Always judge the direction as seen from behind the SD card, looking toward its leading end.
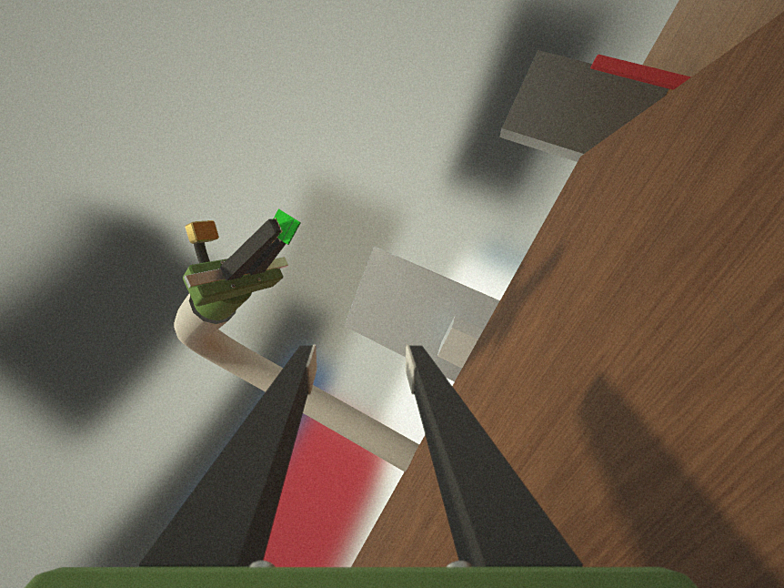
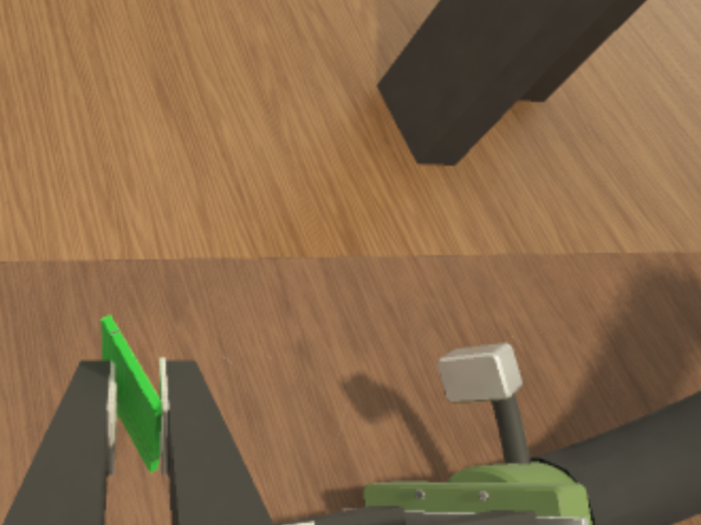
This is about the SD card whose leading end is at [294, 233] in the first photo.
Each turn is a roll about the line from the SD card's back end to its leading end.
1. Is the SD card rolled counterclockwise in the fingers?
yes

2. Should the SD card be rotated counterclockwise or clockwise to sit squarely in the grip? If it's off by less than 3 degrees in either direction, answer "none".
clockwise
